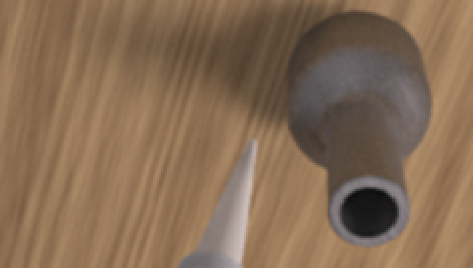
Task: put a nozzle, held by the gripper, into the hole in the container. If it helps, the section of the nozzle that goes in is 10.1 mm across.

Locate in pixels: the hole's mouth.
(368, 212)

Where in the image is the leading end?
(252, 142)

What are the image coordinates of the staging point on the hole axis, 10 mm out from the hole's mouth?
(371, 234)

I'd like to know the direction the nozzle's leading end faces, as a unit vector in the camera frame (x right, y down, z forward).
[0.25, -0.66, 0.71]

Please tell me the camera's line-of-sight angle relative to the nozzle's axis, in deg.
39°

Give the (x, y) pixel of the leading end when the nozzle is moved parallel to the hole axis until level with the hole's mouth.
(253, 138)

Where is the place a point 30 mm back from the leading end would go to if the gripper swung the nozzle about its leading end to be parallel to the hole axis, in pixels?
(246, 206)

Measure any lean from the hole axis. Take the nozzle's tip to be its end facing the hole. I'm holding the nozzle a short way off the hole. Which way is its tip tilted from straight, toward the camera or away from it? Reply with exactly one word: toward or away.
toward

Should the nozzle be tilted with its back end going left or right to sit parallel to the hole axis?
Right

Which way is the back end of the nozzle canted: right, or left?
It's canted left.

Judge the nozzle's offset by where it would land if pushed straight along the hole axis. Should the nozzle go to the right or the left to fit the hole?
It should go to the right.

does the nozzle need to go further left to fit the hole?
no

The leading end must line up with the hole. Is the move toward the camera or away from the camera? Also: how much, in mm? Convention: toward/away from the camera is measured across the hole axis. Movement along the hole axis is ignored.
Away, 19.5 mm

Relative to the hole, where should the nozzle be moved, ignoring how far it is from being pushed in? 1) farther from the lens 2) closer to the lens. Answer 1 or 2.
1
